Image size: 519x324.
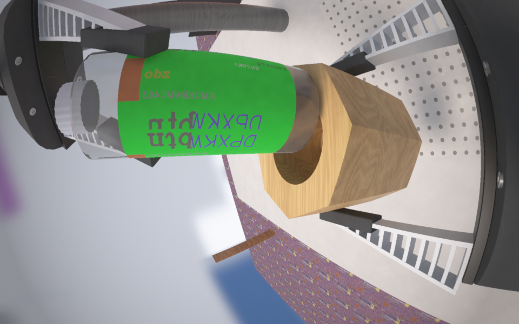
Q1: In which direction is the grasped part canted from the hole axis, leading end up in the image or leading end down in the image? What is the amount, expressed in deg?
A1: up, 2°
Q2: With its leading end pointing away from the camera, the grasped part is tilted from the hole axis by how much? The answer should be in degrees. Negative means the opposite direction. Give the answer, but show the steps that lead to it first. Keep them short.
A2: If it were straight, the grasped part would be seen about 58° from end-on
It's seen about 55° from end-on
Its tail end leans 58 - 55 = 3° toward the camera, so its leading end points away from the camera
Answer: 3
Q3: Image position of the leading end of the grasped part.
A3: (293, 110)
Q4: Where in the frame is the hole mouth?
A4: (292, 139)
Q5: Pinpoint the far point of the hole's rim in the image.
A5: (272, 135)
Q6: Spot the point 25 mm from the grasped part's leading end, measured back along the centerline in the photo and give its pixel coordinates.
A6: (244, 105)
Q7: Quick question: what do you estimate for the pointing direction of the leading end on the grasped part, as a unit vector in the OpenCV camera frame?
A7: [0.90, -0.04, 0.43]
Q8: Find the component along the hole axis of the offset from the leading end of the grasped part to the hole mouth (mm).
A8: 1.2 mm
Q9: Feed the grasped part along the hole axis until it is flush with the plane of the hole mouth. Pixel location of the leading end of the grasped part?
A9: (295, 110)
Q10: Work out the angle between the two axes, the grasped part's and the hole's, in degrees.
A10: 3°
